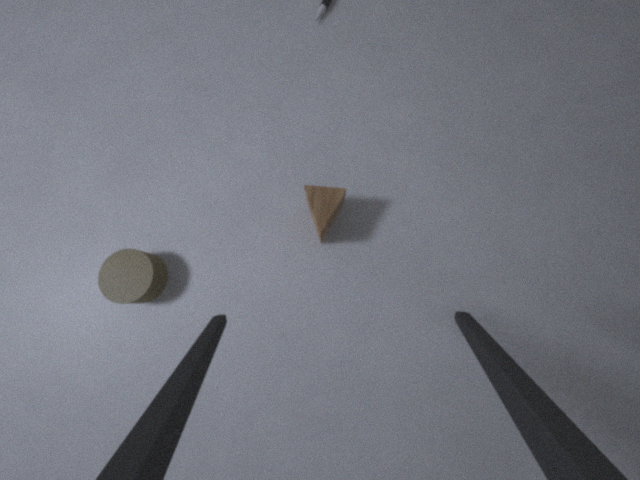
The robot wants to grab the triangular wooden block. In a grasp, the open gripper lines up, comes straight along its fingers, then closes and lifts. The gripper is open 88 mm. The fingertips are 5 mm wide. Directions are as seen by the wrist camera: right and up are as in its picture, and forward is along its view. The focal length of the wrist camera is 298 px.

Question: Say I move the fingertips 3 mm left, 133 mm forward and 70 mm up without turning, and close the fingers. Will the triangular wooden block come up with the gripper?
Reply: Yes.

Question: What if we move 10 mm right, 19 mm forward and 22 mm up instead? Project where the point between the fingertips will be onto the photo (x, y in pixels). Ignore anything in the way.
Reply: (358, 255)

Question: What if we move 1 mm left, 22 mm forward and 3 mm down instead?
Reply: (335, 311)
